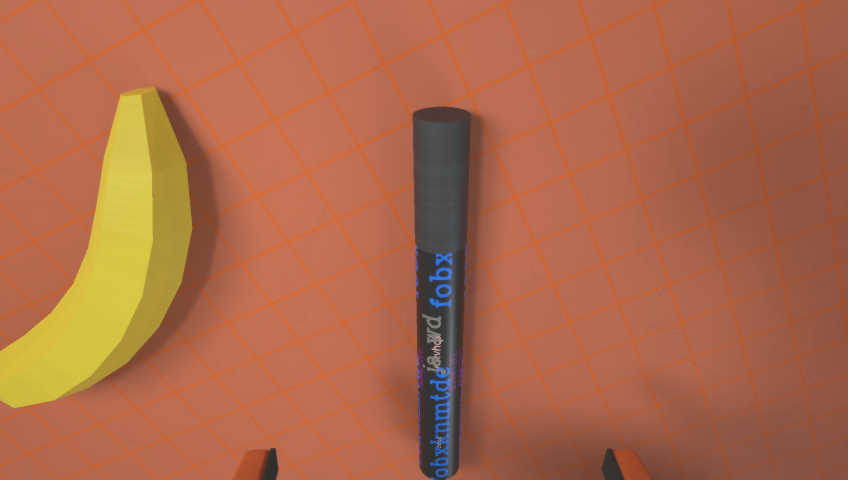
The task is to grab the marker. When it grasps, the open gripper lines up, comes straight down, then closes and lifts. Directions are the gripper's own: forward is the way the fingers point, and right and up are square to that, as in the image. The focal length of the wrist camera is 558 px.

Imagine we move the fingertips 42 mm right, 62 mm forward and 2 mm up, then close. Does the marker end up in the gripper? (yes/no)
no
